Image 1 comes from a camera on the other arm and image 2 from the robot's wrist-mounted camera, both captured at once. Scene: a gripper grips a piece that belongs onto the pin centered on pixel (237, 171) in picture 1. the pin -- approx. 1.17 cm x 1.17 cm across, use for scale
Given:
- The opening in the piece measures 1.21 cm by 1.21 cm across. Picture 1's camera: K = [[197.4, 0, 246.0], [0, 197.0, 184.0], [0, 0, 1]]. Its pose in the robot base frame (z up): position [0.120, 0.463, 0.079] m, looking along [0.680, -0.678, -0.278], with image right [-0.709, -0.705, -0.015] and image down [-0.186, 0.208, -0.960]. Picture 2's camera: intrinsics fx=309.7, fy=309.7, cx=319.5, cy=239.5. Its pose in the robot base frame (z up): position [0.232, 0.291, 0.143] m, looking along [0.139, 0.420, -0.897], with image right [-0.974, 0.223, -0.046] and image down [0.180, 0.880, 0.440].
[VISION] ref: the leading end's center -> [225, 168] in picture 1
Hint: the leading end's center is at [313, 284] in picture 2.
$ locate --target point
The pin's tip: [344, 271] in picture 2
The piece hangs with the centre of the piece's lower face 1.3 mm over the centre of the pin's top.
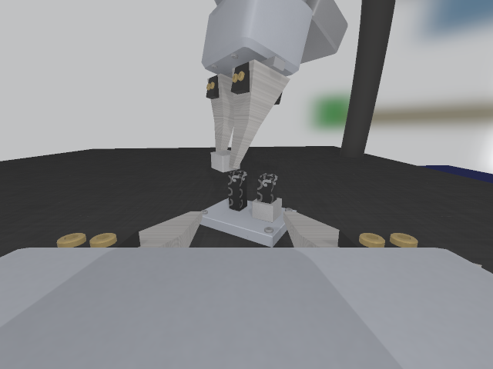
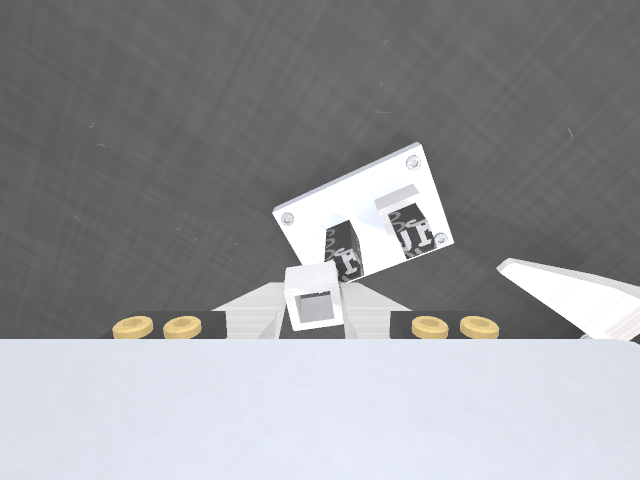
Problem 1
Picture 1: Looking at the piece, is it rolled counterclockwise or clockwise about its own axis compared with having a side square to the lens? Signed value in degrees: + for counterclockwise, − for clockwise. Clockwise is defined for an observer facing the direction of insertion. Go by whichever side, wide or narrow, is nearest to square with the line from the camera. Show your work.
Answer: Across its leading end, its midline runs from [216, 170] to [234, 166]
Square to the camera, that would run from [215, 168] to [236, 168]
So it's rolled about 35° counterclockwise
Final answer: 35
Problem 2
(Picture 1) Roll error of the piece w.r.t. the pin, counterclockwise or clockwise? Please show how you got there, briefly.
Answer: Across its leading end, its midline runs from [216, 170] to [234, 166]
Matched to the pin, that would run from [219, 170] to [231, 166]
So it's rolled about 18° clockwise
Final answer: Clockwise
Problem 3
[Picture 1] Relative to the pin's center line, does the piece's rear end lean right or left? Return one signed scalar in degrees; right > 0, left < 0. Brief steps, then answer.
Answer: Leading end at [225, 168]
10 mm back along its center line: [225, 157]
If it were straight, that would be at [225, 157]
The difference has a component of 0.3 px right
At about 1.16 px/mm, that's 0.3 / 1.16 = 0.3 mm
Its rear end leans asin(0.3 / 10) = 2° that way, so its leading end points left
Final answer: 2
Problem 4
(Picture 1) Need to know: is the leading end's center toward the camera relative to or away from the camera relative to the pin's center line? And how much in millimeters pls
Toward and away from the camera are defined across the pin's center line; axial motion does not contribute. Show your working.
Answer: Picture 1: leading end at [225, 168], pin at [237, 171]
Picture 2: leading end at [313, 284], pin at [344, 271]
Let g be the gap along the axis, d the offset away from picture 1's camera, and s the offset to the right in picture 1
s ≈ -9.8 mm
In picture 1 it looks 2.9 mm out along the axis: 0.98 g + 0.21 d + 0.01 s = 2.9
In picture 2 it looks -11.9 mm across the axis (right is positive): -0.85 d + 0.53 s = -11.9
Solving: g = 1.4 mm, d = 7.9 mm
Final answer: Away, 7.9 mm
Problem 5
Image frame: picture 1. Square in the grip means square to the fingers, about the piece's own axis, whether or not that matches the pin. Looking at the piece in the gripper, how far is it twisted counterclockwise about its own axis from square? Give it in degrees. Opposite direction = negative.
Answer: 8
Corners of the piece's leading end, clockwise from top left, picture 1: [211, 167], [228, 164], [240, 168], [222, 172]
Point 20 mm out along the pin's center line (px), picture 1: [236, 147]
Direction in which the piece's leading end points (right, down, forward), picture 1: [-0.02, 0.93, 0.36]
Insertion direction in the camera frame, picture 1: [0.02, 0.96, 0.28]
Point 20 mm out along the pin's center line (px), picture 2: [346, 305]
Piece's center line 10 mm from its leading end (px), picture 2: [314, 300]
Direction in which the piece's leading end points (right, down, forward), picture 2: [-0.04, -0.46, 0.89]
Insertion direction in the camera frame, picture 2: [0.05, -0.44, 0.90]
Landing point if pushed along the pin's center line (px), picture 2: [314, 282]
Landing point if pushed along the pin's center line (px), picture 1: [225, 169]
